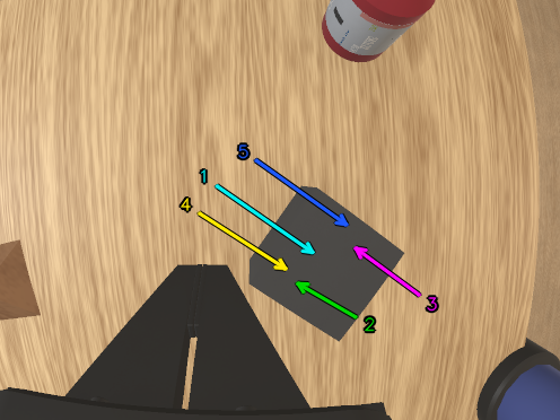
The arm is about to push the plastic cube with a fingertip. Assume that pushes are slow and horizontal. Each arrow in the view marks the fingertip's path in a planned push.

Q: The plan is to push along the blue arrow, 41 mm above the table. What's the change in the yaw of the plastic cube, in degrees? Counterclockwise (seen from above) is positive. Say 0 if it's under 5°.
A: -49

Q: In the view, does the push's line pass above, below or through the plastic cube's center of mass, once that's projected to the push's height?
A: Above it

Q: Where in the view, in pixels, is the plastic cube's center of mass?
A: (319, 257)

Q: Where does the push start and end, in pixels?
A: From (256, 160) to (346, 224)
